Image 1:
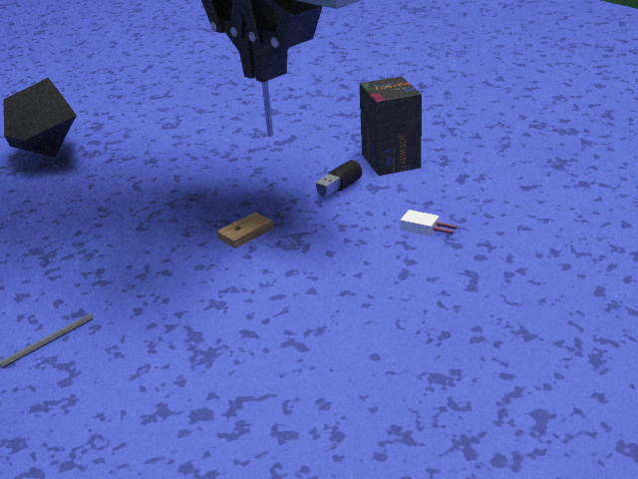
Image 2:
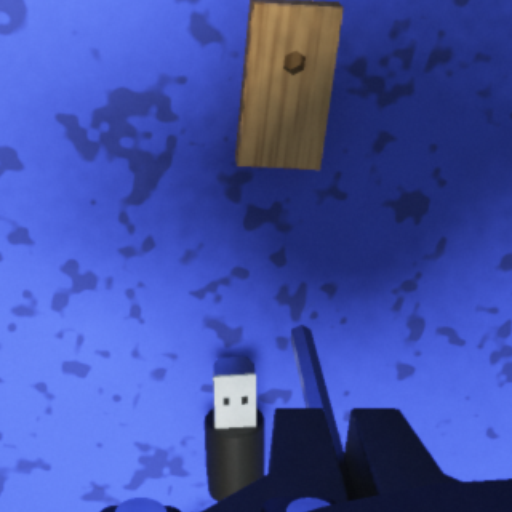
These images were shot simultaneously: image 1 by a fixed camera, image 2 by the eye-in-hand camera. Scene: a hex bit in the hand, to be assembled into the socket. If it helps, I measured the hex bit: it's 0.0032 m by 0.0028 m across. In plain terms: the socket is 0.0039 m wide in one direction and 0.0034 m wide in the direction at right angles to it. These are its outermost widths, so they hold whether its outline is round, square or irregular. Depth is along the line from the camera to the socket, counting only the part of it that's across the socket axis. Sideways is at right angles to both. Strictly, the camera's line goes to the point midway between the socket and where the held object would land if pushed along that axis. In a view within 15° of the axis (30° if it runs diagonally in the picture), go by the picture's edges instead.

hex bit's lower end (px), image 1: [270, 135]
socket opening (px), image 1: [237, 228]
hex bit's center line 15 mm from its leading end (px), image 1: [267, 108]
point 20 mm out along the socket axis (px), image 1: [233, 194]
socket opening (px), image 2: [294, 62]
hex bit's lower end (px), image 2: [300, 333]
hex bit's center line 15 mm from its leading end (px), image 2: [313, 385]
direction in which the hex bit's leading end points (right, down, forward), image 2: [0.00, -0.54, 0.84]
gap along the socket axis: 0.043 m
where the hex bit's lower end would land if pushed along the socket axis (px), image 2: [268, 220]
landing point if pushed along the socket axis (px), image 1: [278, 209]
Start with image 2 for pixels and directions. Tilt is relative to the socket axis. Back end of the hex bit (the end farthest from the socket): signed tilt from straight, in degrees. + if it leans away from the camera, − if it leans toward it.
-2°
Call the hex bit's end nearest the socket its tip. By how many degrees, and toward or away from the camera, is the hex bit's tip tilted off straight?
2 degrees, away from the camera.
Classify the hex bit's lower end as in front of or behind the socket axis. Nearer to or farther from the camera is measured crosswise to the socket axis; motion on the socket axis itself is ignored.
behind
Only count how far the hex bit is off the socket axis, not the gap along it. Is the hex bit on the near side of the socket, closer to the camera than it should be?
No
